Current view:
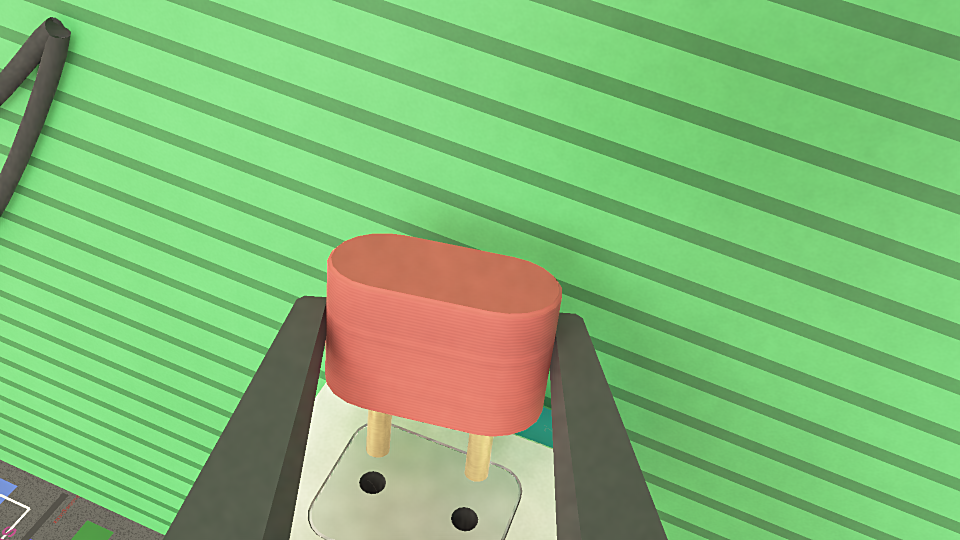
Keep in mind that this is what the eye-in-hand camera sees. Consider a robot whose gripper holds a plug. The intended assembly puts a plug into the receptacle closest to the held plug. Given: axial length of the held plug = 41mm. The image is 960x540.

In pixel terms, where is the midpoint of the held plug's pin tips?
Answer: (426, 463)
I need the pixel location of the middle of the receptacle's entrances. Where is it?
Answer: (418, 500)
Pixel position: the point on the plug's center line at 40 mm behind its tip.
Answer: (444, 276)
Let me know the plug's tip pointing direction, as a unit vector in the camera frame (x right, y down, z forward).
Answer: [-0.10, 0.87, 0.48]
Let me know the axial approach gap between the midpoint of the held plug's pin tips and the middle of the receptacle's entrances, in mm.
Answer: 8.3 mm
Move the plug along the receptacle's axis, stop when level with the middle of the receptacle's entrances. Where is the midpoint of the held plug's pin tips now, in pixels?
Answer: (423, 489)
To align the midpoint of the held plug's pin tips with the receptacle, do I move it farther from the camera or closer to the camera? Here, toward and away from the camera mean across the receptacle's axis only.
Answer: closer
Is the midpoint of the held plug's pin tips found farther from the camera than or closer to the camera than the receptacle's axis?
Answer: farther
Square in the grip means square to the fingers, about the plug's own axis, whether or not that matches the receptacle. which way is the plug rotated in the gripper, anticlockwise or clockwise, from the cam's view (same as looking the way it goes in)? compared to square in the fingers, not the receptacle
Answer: clockwise
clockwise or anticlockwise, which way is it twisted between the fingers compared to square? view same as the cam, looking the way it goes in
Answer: clockwise
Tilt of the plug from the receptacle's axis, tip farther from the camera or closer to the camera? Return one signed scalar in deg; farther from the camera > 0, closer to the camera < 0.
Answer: -13
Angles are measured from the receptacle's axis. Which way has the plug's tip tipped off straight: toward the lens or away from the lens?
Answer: Toward the lens, by 13°.
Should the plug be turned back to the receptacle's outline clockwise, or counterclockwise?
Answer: clockwise
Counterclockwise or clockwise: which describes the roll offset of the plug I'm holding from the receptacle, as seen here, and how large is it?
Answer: Counterclockwise, 6°.
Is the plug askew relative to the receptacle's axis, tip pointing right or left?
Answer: right
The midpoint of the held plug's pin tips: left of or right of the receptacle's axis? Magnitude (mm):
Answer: right, 0.6 mm
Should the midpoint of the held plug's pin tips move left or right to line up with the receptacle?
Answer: left
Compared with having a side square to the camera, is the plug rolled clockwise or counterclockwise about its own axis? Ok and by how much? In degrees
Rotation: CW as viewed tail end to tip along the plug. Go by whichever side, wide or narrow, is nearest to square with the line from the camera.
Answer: clockwise, 13 degrees
